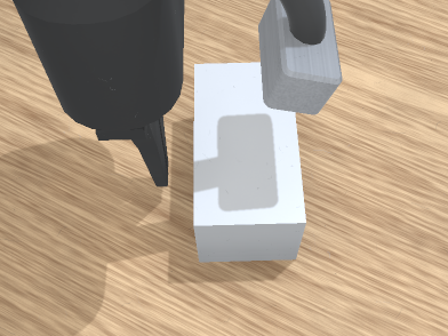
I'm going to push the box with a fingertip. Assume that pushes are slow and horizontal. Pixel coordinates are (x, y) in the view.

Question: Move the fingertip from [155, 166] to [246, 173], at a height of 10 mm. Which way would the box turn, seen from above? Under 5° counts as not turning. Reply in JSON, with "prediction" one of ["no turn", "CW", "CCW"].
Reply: {"prediction": "no turn"}

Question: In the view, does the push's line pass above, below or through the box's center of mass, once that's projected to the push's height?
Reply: Through it

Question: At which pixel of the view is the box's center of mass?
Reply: [244, 161]

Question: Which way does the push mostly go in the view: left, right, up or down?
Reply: right
